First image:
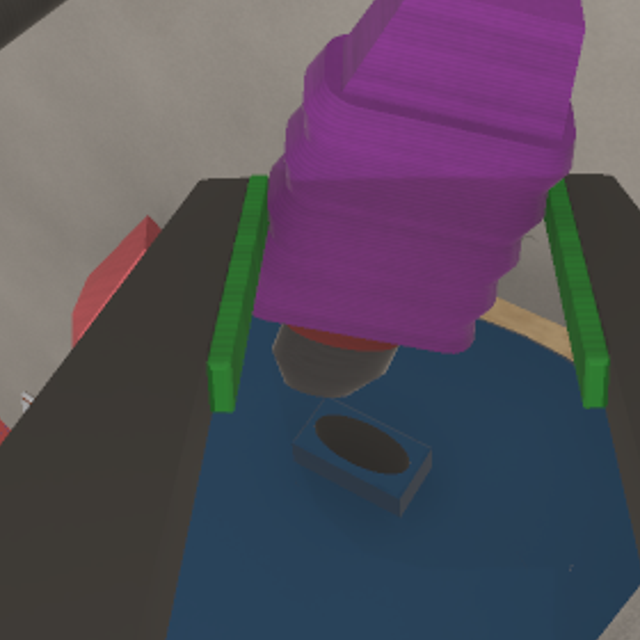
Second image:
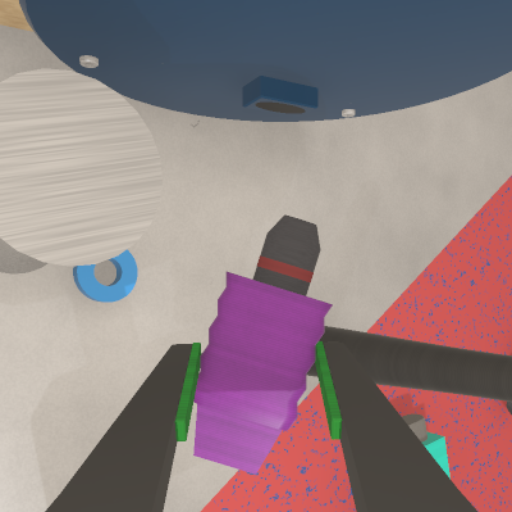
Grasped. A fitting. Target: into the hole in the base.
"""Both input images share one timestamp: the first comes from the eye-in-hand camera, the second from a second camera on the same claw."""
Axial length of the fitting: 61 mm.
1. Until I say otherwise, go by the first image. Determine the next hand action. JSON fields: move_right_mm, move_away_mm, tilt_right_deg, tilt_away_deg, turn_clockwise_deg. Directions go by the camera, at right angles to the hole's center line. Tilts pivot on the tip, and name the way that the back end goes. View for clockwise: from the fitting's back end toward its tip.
{"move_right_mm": 4.9, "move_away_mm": 9.8, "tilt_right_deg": -18, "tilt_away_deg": 0, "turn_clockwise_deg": 30}
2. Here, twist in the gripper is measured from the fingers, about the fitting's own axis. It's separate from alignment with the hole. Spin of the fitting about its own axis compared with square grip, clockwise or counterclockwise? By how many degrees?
0.0°
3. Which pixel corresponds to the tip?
(317, 384)
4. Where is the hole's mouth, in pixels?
(361, 444)
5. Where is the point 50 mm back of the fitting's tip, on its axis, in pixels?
(457, 80)
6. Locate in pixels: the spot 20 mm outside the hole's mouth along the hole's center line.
(356, 359)
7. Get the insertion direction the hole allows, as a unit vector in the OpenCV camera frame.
[0.01, 0.72, 0.70]
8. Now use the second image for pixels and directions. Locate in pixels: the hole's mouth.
(280, 108)
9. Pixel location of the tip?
(300, 220)
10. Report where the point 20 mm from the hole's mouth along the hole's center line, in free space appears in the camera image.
(281, 186)
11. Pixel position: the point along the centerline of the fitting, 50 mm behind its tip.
(238, 417)
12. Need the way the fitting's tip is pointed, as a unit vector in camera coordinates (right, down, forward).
[0.30, -0.95, -0.05]
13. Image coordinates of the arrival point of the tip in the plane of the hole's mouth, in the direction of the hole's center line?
(299, 93)
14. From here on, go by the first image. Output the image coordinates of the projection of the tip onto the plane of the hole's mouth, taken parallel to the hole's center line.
(330, 512)
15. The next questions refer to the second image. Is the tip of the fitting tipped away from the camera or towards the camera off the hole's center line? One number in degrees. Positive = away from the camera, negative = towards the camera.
-0.3
